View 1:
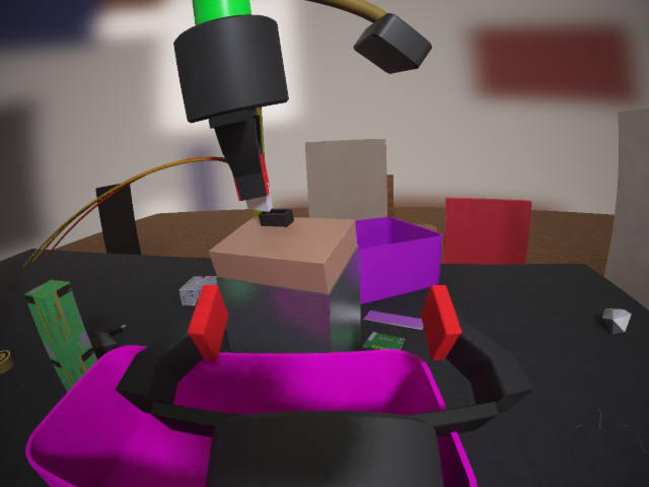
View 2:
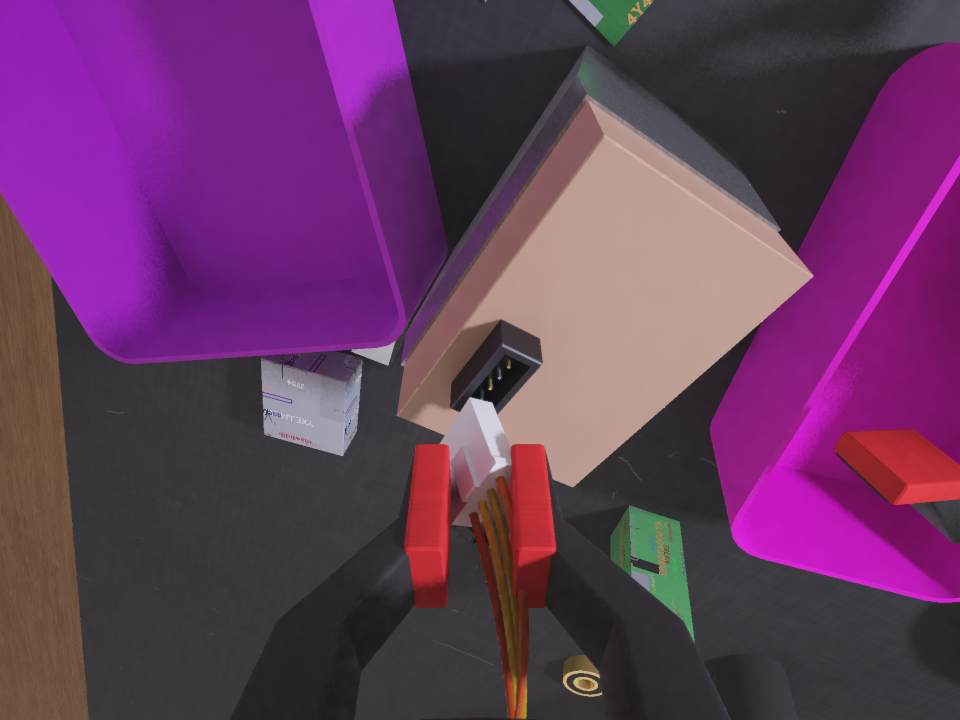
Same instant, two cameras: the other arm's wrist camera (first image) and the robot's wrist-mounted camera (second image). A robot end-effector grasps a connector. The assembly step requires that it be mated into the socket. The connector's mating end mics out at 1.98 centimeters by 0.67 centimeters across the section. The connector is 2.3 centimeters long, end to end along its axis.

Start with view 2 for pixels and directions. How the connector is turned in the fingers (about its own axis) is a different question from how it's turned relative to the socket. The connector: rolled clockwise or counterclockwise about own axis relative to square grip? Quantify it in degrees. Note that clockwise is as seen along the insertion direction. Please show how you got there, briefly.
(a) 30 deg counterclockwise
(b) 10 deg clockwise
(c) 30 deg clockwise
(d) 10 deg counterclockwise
Across its leading end, its midline runs from (451, 424) to (473, 429)
Square in the fingers, that would run from (449, 429) to (474, 424)
So it's rolled about 30° clockwise
=> c

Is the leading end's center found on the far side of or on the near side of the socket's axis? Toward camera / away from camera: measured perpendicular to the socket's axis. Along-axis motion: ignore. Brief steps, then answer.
View 2: leading end at (462, 427), socket at (495, 387)
View 1: leading end at (260, 208), socket at (274, 211)
Let g be the gap along the axis, d the offset away from view 2's camera, and s the offset to the right in view 2
s ≈ -8.2 mm
In view 2 it looks 9.9 mm out along the axis: 0.68 g + 0.73 d + 0.03 s = 9.9
In view 1 it looks -11.1 mm across the axis (right is positive): -1.0 d - 0.07 s = -11.1
Solving: g = 2.4 mm, d = 11.7 mm
=> far side

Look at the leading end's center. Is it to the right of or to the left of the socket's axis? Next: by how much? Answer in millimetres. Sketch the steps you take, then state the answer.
Leading end at (462, 427), socket at (495, 387)
Gap along the axis ≈ 2.4 mm
Pushed straight in, it lands at (462, 420)
Its miss has a component of 32.3 px left
Scale that way ≈ 3.93 px/mm
Offset = 32.3 / 3.93 = 8.2 mm
=> 8.2 mm left

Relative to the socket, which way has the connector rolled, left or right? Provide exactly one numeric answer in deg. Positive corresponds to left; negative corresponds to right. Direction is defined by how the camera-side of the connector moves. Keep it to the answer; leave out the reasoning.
+2

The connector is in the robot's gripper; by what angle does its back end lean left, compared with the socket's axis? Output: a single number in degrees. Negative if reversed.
-15

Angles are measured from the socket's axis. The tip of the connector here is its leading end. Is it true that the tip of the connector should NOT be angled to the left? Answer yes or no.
yes
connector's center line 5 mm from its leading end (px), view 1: (259, 203)
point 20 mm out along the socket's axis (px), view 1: (269, 187)
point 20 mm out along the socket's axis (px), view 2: (496, 448)
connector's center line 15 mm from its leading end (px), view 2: (477, 470)
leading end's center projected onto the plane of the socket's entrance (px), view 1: (260, 210)

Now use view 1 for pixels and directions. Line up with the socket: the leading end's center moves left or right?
right
